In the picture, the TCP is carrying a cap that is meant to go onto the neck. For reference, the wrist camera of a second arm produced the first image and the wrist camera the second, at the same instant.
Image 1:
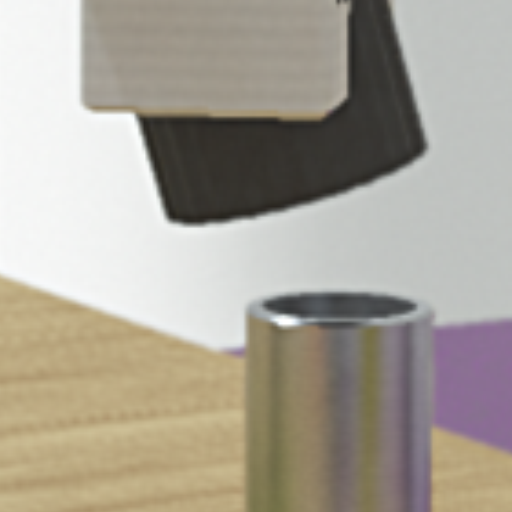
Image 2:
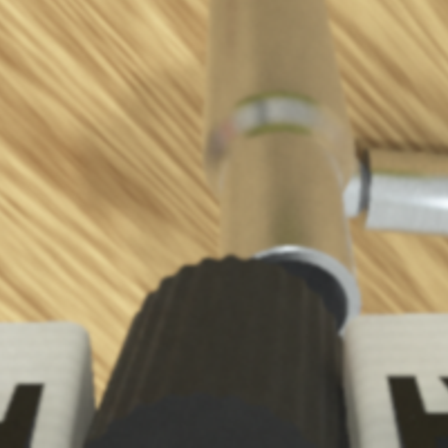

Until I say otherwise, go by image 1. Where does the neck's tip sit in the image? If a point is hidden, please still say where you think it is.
x=339, y=305

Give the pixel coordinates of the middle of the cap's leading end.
x=296, y=182

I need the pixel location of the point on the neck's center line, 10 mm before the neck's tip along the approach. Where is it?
x=341, y=164

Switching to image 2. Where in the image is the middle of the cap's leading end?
x=234, y=363

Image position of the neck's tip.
x=289, y=308

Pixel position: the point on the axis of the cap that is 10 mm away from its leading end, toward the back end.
x=223, y=429

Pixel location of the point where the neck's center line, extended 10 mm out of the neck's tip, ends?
x=295, y=390

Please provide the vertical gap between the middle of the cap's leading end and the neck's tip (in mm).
9 mm

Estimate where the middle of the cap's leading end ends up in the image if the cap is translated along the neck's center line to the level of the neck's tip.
x=234, y=288

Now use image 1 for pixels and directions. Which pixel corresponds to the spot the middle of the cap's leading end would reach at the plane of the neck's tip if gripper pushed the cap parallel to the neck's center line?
x=295, y=317

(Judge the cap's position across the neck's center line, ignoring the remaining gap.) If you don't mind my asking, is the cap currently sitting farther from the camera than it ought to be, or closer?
closer

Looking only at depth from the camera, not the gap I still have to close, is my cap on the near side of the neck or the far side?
It's on the near side.

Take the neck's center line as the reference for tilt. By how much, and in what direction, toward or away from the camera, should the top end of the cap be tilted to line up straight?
3° away from the camera

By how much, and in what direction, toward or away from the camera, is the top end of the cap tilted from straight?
3° toward the camera
